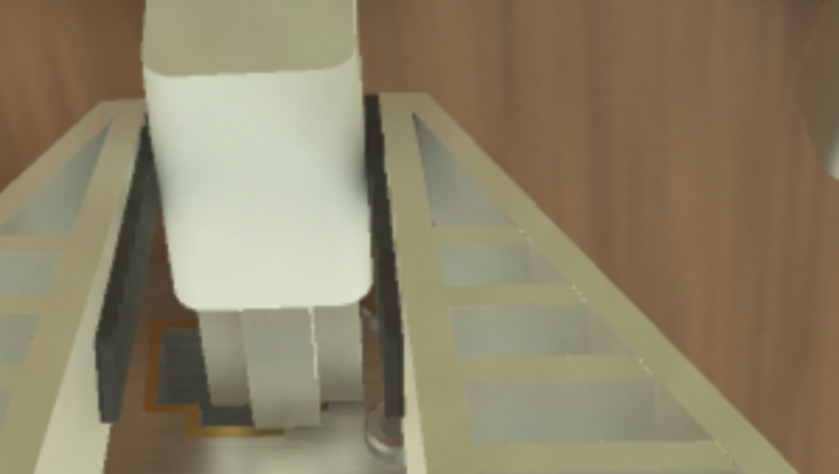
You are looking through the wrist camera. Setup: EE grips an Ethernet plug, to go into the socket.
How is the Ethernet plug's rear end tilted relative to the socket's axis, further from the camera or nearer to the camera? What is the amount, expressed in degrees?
0.1° further
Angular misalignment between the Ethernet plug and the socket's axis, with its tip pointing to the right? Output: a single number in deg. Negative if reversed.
1.8
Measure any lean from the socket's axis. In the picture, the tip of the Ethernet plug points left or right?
right
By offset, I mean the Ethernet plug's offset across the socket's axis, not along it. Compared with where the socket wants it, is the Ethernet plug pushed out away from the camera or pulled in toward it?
Pulled in
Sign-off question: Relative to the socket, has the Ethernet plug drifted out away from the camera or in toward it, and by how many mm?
In toward the camera, 1.1 mm
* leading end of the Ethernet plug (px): (287, 370)
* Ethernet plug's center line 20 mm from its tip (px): (268, 188)
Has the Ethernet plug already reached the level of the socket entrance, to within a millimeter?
yes
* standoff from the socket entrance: 0.3 mm
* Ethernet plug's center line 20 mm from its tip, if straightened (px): (277, 188)
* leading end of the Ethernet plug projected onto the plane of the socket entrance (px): (287, 372)
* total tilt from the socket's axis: 1.8°
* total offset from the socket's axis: 4.0 mm
